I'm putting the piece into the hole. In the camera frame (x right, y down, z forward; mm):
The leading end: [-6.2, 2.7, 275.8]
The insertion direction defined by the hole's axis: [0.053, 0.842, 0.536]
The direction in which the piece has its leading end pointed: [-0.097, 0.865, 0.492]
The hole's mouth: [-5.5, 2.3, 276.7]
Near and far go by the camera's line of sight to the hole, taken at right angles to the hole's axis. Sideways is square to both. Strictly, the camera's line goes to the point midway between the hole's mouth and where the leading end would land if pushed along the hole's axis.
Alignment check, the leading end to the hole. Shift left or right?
Right
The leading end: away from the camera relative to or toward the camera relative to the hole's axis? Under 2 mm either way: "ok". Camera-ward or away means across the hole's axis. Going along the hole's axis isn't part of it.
ok
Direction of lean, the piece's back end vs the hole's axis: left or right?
Right
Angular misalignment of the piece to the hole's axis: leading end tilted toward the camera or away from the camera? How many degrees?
Toward, 2.3°
